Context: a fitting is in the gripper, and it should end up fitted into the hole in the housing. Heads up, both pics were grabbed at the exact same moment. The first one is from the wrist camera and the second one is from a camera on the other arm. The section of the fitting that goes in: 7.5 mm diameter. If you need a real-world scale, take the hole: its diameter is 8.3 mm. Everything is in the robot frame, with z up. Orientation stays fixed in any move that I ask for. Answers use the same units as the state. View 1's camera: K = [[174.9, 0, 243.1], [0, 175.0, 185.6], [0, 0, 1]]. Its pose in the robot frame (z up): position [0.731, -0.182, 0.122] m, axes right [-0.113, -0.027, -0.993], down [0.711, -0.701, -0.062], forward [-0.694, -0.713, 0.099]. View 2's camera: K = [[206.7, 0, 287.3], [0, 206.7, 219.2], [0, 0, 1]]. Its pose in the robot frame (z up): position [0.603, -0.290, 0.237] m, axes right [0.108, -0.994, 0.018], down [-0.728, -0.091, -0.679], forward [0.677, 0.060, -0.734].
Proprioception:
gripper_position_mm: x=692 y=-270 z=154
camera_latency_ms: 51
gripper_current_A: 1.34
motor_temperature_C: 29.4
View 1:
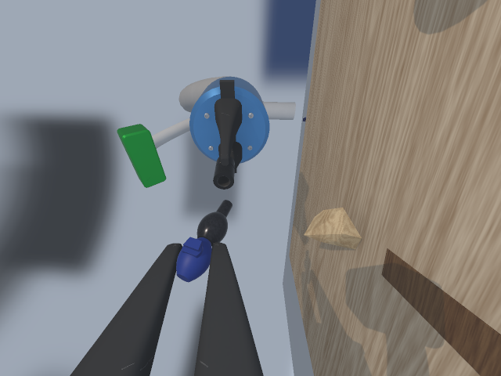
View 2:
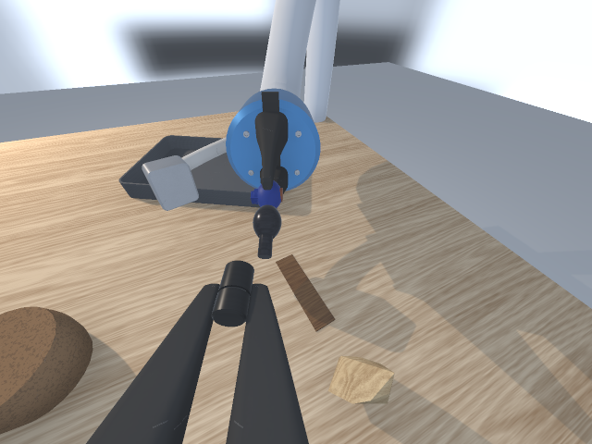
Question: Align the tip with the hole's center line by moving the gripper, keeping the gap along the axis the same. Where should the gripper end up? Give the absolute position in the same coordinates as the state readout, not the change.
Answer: x=691 y=-259 z=156
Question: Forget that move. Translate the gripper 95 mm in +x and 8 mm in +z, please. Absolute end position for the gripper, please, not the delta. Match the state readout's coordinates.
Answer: x=787 y=-270 z=162
